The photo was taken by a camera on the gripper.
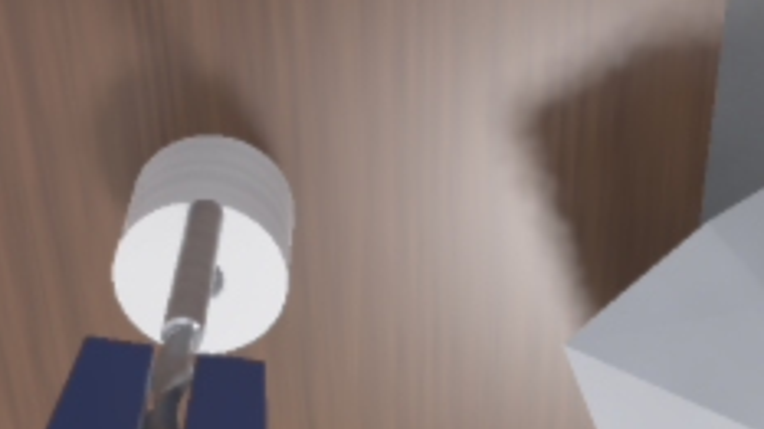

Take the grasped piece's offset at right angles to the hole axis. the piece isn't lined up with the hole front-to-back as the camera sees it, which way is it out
forward, toward the camera
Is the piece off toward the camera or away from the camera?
toward the camera
